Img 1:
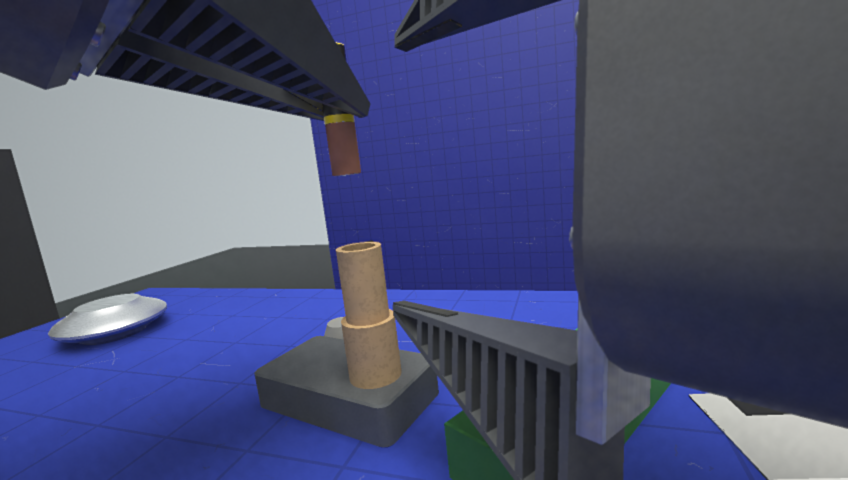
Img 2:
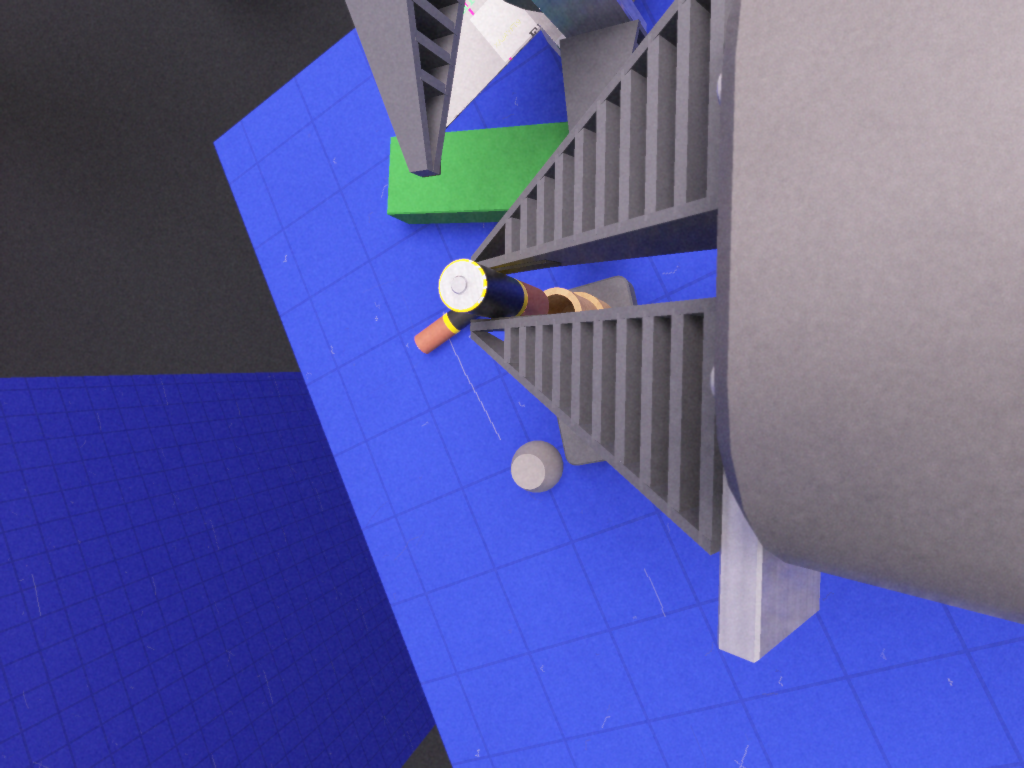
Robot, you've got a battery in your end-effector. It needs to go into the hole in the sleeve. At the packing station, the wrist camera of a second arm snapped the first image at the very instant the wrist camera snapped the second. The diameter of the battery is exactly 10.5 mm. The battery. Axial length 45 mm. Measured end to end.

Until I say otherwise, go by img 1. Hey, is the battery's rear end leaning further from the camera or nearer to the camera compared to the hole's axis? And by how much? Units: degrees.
0 degrees
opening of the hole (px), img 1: [358, 246]
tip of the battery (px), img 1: [346, 174]
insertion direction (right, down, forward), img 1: [0.10, 0.98, 0.19]
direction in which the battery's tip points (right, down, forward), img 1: [0.10, 0.98, 0.19]
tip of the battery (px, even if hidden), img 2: [530, 306]
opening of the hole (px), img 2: [555, 314]
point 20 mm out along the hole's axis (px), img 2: [536, 308]
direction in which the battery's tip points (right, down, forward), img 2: [0.35, -0.04, 0.94]
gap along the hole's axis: 27.1 mm
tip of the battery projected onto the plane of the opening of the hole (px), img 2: [558, 314]
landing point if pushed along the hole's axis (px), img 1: [356, 247]
